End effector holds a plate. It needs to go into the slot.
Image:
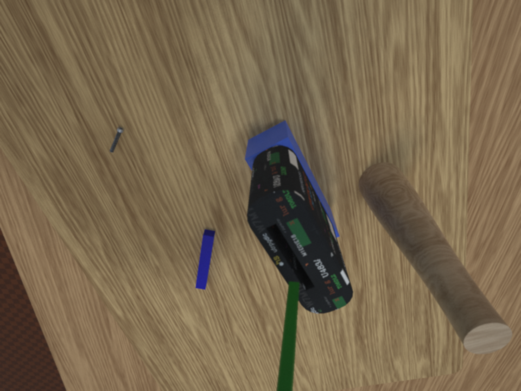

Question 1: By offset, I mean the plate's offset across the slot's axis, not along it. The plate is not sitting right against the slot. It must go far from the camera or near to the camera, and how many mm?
Near to the camera, by 9 mm.
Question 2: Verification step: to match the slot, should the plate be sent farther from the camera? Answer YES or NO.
NO
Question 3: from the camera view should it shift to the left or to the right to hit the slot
to the right
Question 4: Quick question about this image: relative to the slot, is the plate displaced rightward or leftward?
It's displaced leftward.
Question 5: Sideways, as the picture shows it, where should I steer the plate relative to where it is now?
Further right
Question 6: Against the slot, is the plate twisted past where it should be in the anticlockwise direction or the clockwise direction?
clockwise
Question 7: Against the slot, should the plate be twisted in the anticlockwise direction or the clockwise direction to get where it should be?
anticlockwise
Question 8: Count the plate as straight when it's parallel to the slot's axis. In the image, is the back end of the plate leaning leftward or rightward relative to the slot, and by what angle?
Leftward, 7°
